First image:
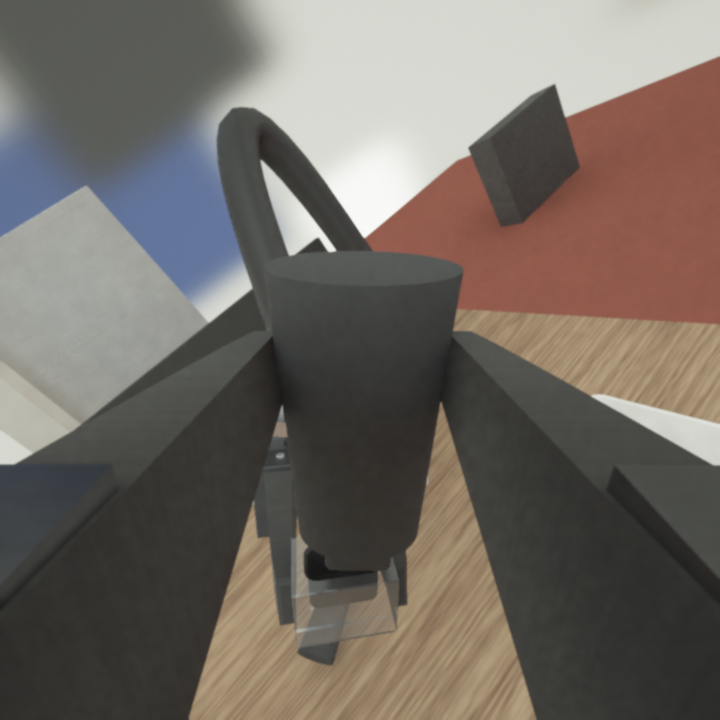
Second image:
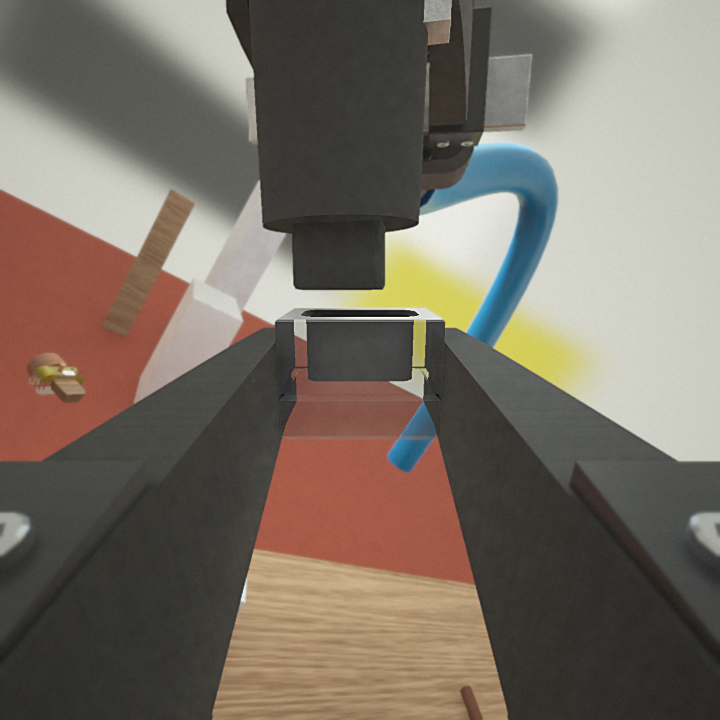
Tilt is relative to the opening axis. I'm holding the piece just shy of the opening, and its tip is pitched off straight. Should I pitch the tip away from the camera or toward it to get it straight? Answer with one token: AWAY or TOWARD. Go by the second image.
AWAY
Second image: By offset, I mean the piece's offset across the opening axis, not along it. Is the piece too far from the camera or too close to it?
Too far from the camera, by 4.4 mm.
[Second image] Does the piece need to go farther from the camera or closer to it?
Closer to the camera, by 4.4 mm.
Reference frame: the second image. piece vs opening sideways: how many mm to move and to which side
4.1 mm, right
